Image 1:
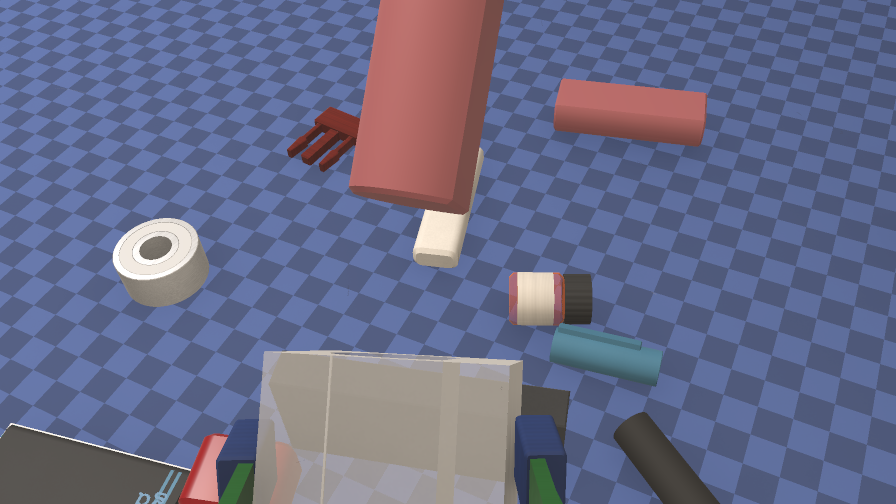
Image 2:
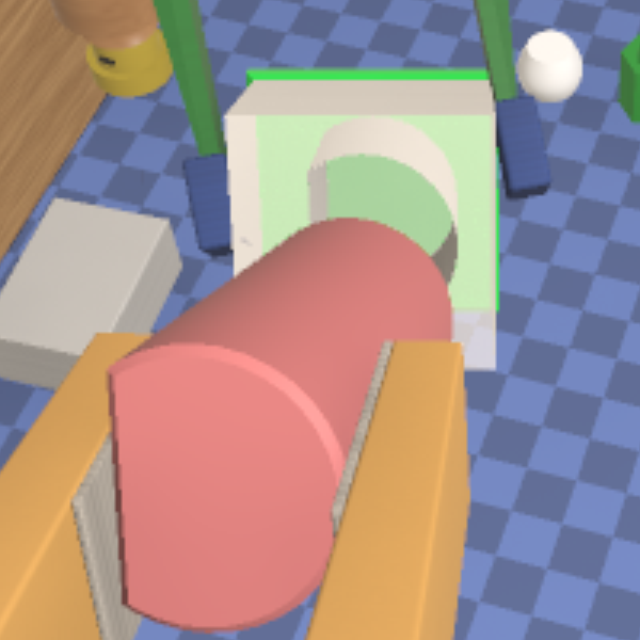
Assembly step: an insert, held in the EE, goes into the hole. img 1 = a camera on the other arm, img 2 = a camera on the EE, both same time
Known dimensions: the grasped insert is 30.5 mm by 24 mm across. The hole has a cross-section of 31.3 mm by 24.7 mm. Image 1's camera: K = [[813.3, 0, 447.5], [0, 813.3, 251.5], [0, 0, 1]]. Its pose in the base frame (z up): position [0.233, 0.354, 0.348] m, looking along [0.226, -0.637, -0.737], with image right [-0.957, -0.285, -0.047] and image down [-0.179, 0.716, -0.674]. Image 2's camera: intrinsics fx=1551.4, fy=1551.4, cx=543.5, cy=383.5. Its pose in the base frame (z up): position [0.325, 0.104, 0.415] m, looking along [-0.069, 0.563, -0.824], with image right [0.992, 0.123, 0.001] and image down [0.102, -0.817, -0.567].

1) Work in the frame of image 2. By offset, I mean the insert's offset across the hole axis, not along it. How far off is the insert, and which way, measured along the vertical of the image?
2.9 mm toward the bottom
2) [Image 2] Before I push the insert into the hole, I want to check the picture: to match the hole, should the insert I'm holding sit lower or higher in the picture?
higher
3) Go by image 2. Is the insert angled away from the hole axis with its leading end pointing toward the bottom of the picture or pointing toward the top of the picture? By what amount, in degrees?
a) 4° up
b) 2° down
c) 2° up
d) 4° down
d
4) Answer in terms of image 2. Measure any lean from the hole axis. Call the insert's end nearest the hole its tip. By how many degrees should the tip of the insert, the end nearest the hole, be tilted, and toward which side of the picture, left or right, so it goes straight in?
7° to the left
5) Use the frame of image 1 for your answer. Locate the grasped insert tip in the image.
(419, 204)
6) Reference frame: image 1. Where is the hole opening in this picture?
(408, 356)
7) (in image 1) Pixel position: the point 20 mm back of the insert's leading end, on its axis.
(435, 110)
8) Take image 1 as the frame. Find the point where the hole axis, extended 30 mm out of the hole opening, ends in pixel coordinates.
(416, 210)
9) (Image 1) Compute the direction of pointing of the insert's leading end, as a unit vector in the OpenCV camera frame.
[-0.17, 0.99, -0.01]
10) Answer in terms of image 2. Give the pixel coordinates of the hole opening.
(364, 246)
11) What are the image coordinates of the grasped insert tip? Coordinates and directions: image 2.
(353, 317)
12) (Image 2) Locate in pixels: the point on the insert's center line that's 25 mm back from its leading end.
(317, 357)
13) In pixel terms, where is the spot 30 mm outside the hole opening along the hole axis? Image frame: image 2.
(354, 295)
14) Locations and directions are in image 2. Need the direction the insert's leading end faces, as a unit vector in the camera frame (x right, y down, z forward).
[0.07, -0.26, 0.96]
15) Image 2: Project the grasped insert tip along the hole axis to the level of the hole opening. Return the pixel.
(364, 263)
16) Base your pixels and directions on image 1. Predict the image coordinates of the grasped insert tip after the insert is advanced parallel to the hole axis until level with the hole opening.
(411, 356)
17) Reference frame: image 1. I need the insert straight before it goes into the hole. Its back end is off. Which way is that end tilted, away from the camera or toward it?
Toward the camera.
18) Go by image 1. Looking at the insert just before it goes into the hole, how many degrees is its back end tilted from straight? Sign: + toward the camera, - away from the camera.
+6°
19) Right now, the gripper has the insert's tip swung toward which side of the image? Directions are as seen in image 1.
Left
